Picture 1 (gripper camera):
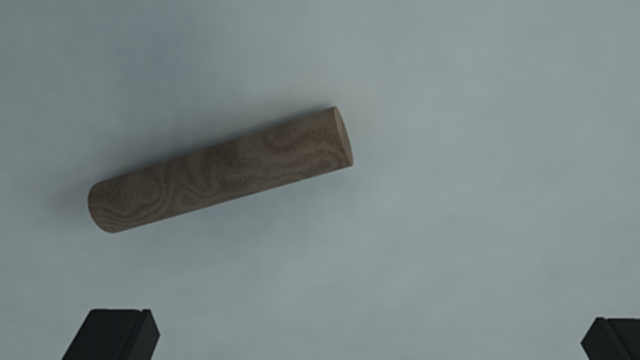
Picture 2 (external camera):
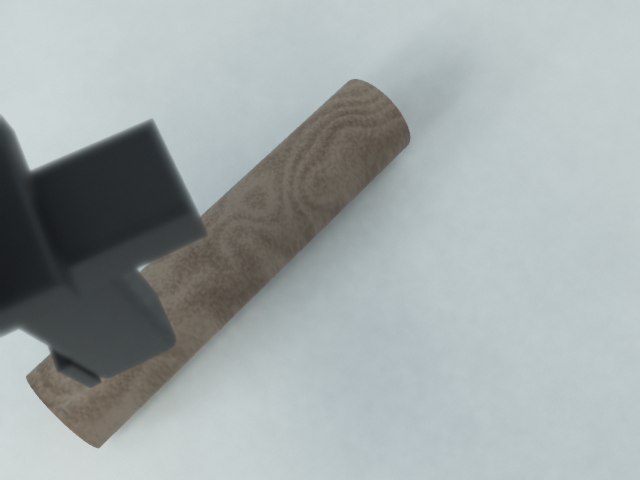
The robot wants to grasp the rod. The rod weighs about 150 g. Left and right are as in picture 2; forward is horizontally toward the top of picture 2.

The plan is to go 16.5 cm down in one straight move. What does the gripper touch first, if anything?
Nothing
